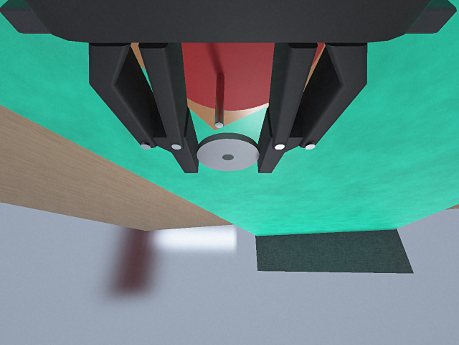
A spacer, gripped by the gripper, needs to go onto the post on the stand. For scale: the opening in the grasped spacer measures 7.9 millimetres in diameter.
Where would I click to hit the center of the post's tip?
(219, 125)
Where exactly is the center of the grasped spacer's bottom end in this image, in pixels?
(228, 151)
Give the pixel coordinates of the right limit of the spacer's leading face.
(258, 151)
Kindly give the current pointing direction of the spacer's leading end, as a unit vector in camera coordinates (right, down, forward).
[0.00, -0.90, 0.44]
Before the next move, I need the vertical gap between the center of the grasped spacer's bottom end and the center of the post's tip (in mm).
20.8 mm
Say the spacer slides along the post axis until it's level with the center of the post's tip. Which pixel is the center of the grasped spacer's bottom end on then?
(228, 126)
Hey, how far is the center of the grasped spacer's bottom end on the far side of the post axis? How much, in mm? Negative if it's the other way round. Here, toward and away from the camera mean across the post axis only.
1.5
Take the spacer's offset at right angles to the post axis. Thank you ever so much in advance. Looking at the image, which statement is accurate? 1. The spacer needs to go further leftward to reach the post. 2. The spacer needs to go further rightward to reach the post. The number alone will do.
1
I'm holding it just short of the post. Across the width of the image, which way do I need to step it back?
To the left.
